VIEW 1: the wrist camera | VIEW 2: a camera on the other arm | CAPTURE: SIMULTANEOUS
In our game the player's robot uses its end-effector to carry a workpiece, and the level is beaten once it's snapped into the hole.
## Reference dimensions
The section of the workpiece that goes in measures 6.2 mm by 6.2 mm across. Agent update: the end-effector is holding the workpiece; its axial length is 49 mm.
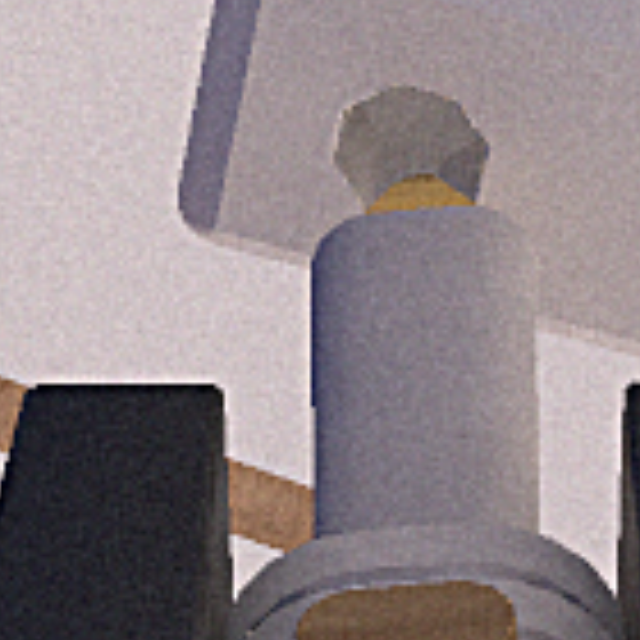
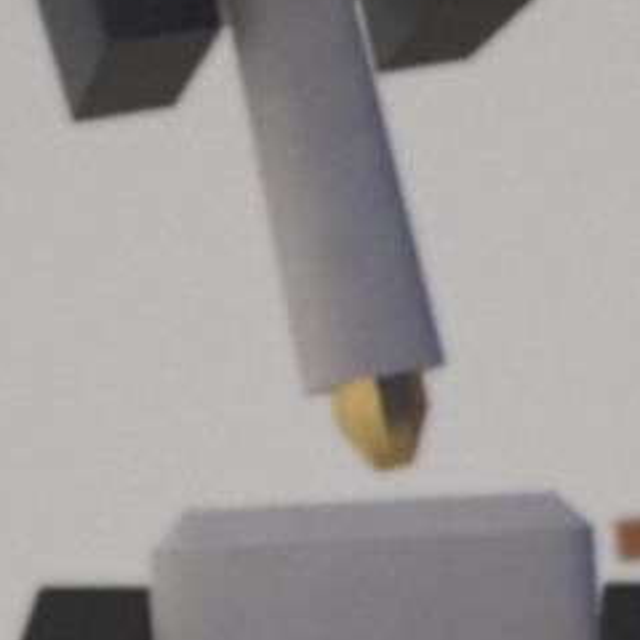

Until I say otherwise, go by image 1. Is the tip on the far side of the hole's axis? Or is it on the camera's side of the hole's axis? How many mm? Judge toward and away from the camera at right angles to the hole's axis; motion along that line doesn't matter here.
Far side, 1 mm
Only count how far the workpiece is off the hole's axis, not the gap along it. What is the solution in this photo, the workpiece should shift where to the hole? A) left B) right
A
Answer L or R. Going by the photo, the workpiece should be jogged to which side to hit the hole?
L
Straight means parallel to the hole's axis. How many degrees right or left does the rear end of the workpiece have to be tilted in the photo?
10° left.
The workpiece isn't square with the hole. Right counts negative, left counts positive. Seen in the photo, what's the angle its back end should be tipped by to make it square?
10°
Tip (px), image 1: [423, 196]
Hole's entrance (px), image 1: [409, 155]
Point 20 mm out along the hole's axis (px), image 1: [334, 383]
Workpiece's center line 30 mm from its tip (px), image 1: [426, 598]
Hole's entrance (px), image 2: [414, 500]
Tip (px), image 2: [394, 468]
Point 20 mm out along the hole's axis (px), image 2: [399, 215]
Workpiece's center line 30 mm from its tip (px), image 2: [301, 52]
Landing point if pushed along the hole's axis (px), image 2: [396, 501]
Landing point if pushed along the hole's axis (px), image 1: [431, 172]
